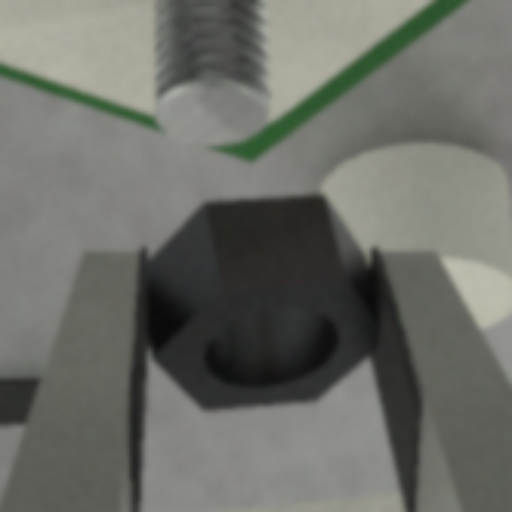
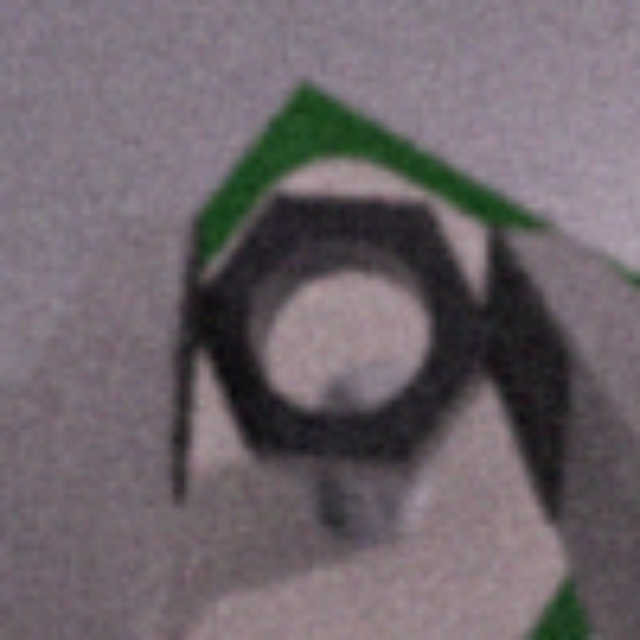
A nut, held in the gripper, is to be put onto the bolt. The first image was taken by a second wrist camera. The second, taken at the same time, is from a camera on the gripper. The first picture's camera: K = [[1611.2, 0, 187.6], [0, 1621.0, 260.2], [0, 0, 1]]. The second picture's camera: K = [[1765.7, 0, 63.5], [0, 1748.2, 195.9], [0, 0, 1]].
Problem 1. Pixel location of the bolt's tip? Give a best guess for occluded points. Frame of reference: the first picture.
(212, 117)
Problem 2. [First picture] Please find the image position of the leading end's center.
(252, 260)
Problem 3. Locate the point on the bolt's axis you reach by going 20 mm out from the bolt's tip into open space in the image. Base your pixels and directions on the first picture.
(212, 299)
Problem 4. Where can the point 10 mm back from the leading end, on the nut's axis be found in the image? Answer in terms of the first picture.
(271, 347)
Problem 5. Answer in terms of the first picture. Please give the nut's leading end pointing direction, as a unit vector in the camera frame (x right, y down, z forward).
[-0.15, -0.79, 0.60]
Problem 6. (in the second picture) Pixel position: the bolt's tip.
(381, 422)
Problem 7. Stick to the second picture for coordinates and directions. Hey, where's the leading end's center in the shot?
(350, 353)
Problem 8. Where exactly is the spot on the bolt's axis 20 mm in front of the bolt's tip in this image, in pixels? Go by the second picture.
(406, 334)
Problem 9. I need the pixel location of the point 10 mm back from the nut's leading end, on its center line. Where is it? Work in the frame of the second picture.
(338, 325)
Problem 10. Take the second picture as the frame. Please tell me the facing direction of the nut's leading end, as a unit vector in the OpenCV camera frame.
[0.23, 0.28, 0.93]
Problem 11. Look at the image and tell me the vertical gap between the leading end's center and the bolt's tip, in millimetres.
16.0
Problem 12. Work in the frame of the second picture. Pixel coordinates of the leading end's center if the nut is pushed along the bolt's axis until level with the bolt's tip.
(335, 421)
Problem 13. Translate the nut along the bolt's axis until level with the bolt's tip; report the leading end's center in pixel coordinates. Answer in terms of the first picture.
(250, 116)
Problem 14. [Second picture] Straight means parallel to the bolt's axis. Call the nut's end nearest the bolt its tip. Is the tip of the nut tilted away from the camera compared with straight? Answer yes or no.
yes
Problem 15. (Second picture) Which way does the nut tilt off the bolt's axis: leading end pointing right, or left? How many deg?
6 degrees right
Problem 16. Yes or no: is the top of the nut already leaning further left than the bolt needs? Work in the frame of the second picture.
yes
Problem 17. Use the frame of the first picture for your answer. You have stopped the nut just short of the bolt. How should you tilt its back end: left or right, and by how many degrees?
Left, 9°
